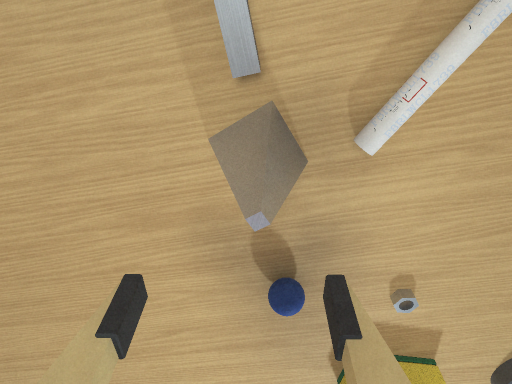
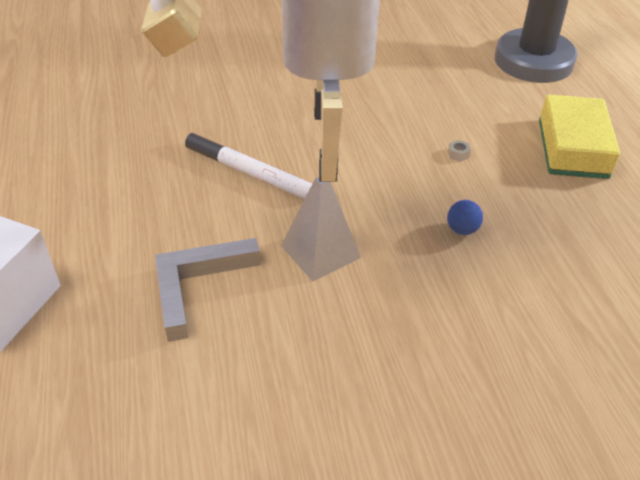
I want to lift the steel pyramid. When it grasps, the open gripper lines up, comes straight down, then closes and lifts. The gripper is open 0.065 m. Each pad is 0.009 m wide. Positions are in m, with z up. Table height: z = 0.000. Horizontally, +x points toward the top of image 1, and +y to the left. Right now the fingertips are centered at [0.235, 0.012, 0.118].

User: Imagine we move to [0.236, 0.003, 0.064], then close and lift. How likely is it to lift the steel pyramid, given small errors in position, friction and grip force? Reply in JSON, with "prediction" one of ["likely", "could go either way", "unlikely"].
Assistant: {"prediction": "could go either way"}

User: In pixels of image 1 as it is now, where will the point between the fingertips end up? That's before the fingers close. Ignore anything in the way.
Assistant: [259, 202]

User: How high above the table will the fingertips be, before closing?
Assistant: 0.064 m
